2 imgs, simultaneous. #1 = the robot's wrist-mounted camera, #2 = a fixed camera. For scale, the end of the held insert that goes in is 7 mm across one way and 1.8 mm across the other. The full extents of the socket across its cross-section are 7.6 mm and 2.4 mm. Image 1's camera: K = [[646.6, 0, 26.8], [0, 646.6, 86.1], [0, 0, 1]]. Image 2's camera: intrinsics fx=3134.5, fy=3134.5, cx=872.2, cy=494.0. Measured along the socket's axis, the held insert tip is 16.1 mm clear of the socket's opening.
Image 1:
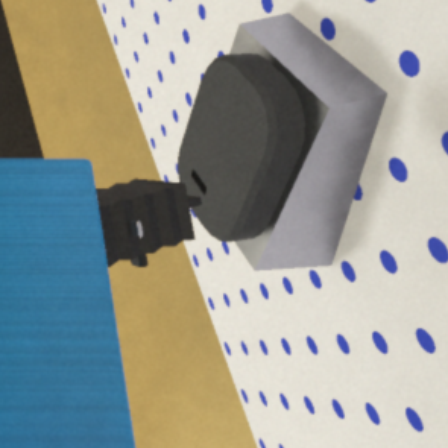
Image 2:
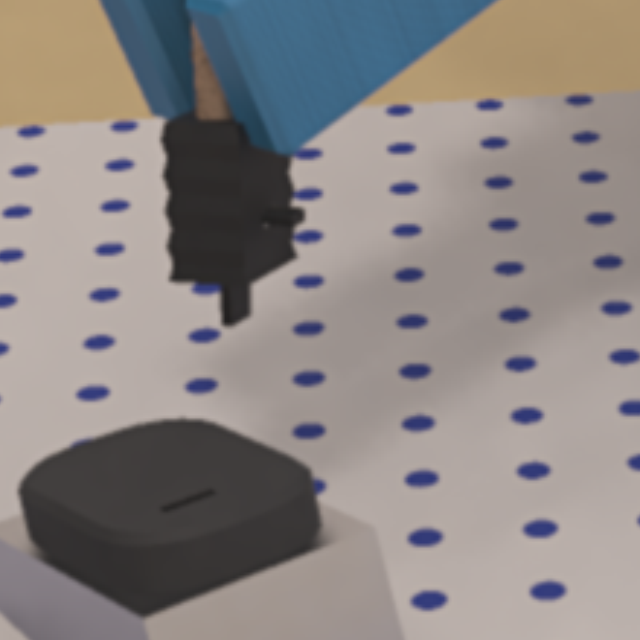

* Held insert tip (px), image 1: (191, 199)
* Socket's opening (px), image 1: (198, 181)
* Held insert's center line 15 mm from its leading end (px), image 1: (130, 216)
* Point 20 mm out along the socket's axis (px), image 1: (125, 189)
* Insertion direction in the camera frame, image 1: [0.96, -0.06, 0.28]
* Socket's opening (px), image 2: (187, 500)
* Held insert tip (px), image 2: (236, 320)
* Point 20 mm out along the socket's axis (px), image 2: (156, 358)
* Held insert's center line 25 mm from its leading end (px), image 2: (227, 139)
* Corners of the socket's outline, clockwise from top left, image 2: (157, 507), (209, 488), (217, 492), (166, 511)
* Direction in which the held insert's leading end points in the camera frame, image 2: [-0.01, 0.95, 0.30]
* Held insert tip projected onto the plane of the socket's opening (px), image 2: (260, 430)
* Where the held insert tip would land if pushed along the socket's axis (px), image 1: (257, 191)
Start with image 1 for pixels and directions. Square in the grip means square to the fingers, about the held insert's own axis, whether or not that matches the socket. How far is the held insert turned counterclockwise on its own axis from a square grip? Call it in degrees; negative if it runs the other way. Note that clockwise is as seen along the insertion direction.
30
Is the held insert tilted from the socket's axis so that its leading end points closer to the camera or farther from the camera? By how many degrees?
Farther, 6°
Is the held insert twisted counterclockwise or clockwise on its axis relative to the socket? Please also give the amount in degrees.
Counterclockwise, 38°
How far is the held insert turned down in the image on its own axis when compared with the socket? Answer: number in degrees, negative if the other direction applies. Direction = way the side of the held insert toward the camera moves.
-38
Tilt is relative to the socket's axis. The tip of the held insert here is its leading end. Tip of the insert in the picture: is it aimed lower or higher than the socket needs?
higher
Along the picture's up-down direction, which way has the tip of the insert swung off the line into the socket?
Upward
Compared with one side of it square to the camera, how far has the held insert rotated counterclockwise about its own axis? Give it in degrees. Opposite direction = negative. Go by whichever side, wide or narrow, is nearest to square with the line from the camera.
-14
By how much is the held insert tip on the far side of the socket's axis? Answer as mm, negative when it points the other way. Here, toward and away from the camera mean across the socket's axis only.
-23.6
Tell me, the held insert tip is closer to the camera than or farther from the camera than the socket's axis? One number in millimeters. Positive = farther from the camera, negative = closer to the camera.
-23.6
